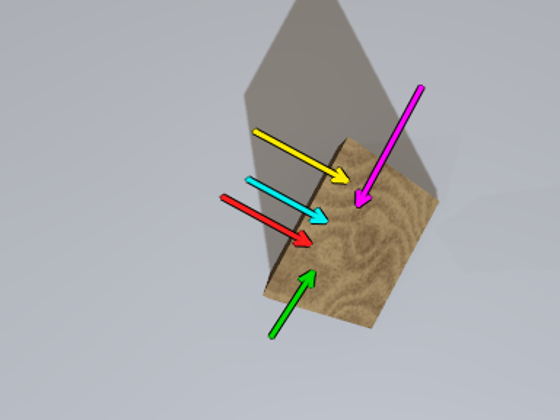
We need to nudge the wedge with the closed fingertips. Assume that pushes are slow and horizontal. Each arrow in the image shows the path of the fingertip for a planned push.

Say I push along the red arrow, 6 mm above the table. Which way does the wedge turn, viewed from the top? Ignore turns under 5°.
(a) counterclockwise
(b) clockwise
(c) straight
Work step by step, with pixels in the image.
The push goes from (223, 197) to (308, 243).
In the image, it goes mostly right.
The center of mass is at (342, 231).
The push's line passes below the center of mass.
Pushing right, below the center of mass, turns it counterclockwise.
Answer: a
